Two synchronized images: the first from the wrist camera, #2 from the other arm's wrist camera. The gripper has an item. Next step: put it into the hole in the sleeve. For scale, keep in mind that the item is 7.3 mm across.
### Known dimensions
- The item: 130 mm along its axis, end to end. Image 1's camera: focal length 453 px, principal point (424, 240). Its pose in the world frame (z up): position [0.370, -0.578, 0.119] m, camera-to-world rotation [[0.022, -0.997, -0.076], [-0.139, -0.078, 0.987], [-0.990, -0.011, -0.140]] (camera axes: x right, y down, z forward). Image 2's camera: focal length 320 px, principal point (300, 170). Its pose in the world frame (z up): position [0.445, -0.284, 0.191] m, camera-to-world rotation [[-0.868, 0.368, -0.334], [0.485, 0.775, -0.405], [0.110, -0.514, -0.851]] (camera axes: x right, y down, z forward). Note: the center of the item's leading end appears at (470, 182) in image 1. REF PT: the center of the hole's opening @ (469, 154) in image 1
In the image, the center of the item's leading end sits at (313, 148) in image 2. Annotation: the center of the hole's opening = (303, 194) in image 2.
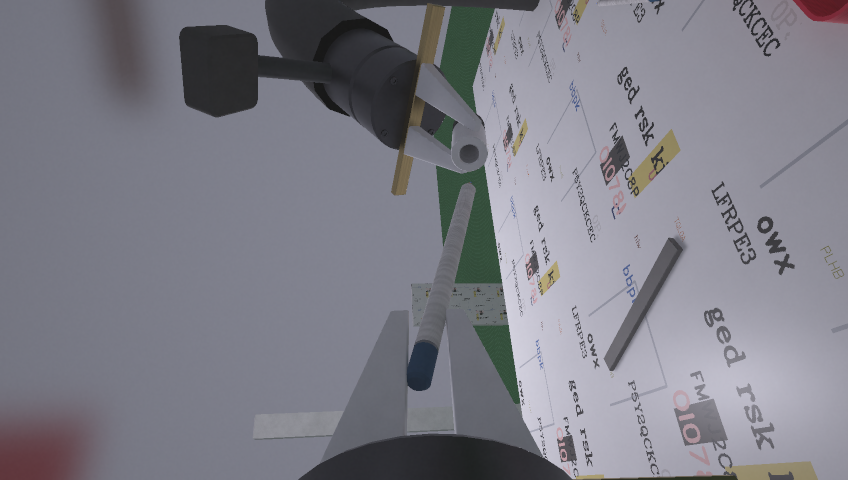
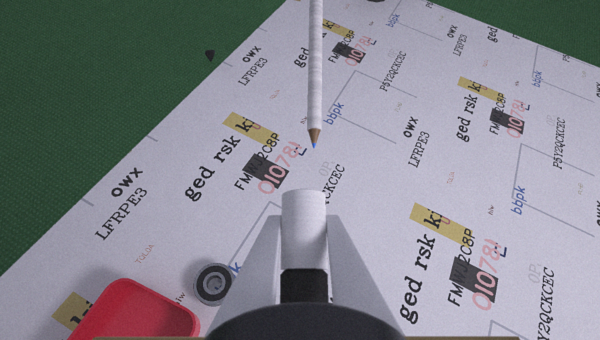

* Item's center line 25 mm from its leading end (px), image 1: (464, 204)
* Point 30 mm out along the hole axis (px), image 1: (469, 176)
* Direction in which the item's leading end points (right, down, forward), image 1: [0.19, -0.52, 0.83]
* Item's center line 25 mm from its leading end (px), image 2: (314, 101)
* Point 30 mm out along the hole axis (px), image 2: (302, 136)
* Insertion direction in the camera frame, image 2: [0.00, 0.94, -0.34]
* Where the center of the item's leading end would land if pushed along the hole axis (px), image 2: (314, 195)
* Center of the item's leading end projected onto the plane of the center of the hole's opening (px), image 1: (469, 164)
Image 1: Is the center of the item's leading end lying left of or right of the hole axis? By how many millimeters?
0.1 mm right
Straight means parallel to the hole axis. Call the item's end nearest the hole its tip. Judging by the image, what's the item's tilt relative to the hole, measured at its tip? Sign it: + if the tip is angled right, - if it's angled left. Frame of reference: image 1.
6.8°
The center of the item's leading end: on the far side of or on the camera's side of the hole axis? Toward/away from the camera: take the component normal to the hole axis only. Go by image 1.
Far side
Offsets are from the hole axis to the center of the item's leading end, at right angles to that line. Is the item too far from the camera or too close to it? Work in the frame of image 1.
Too far from the camera, by 5.6 mm.
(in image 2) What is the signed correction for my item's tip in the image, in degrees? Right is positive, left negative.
1.8°
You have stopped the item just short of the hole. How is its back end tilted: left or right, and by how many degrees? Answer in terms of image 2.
Right, 1.8°
